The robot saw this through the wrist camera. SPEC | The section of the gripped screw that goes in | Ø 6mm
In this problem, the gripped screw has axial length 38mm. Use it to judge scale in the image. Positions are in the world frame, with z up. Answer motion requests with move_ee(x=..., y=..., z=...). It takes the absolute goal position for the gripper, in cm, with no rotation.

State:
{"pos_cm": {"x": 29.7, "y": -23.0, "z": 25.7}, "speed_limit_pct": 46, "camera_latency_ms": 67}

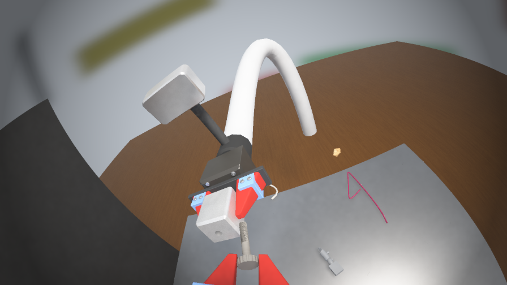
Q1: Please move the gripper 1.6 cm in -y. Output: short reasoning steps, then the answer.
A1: Now at {"x": 29.7, "y": -23.0, "z": 25.7}
Move by {"x": 0.0, "y": -1.6, "z": 0.0}
x: 29.7 + 0.0 = 29.7
y: -23.0 - 1.6 = -24.6
z: 25.7 + 0.0 = 25.7
Final answer: move_ee(x=29.7, y=-24.6, z=25.7)
